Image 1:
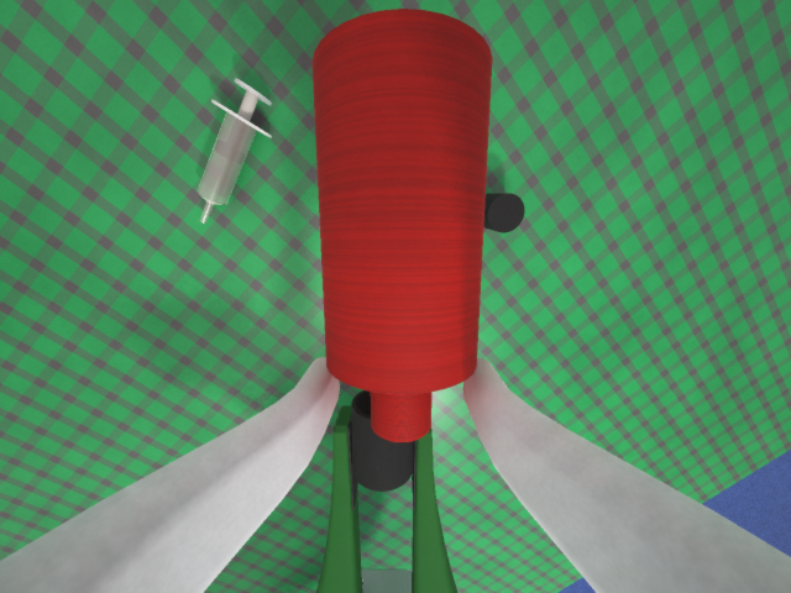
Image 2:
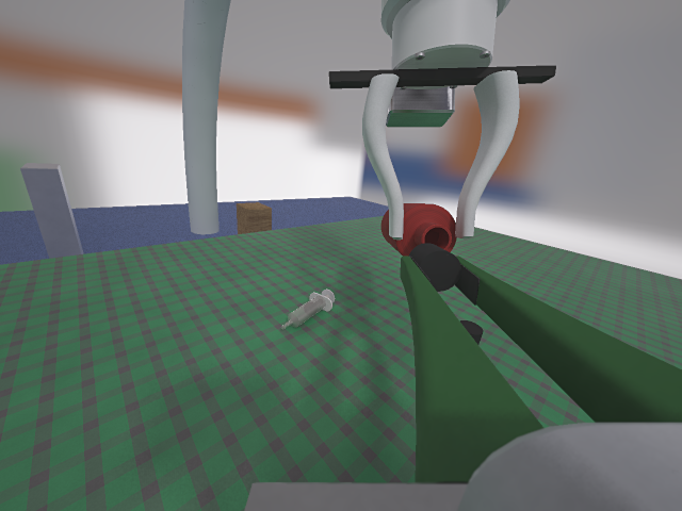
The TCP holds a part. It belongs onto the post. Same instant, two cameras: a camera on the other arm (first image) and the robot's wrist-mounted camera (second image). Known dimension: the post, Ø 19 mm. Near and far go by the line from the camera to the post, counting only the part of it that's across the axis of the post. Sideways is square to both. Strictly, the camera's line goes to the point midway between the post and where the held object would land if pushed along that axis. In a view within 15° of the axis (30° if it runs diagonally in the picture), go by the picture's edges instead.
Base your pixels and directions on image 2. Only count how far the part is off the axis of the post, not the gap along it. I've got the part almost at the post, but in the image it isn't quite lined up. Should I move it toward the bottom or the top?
top

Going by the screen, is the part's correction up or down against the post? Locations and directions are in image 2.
The correction is up on the screen.
